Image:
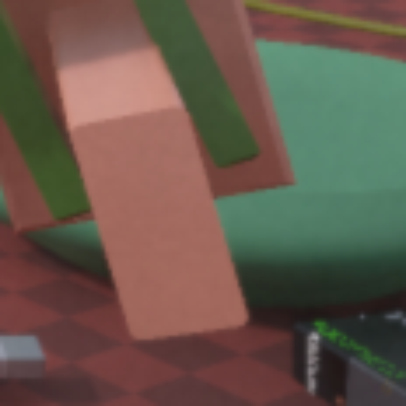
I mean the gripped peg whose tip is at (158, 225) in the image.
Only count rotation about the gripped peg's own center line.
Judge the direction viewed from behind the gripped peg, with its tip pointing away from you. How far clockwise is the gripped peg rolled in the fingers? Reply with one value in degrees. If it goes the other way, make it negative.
-9
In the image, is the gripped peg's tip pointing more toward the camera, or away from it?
toward
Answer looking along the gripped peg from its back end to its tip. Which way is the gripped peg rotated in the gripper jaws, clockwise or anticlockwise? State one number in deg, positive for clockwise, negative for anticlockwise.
-9
